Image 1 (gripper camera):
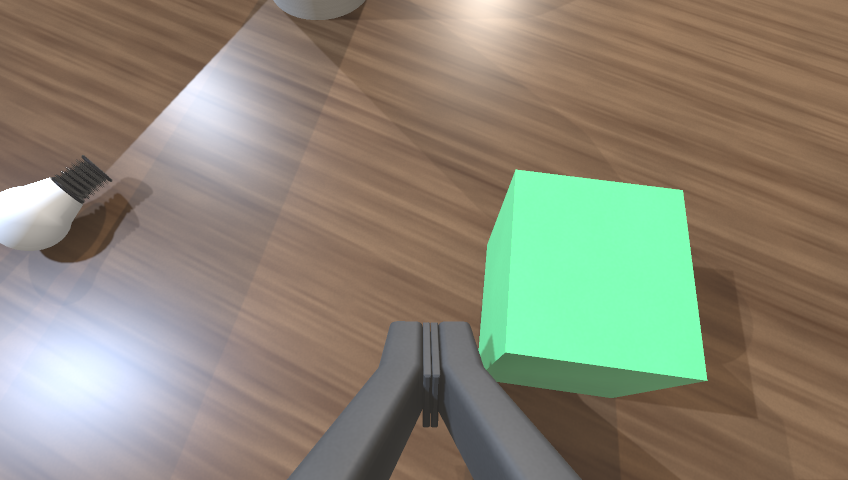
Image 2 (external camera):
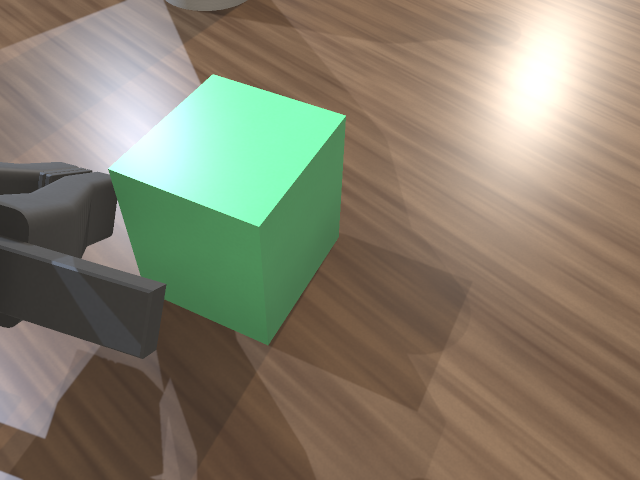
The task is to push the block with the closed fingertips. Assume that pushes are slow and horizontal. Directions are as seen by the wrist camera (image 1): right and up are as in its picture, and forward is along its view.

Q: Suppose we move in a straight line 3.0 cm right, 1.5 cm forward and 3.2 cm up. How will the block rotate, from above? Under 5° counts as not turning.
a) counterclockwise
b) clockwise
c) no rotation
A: b
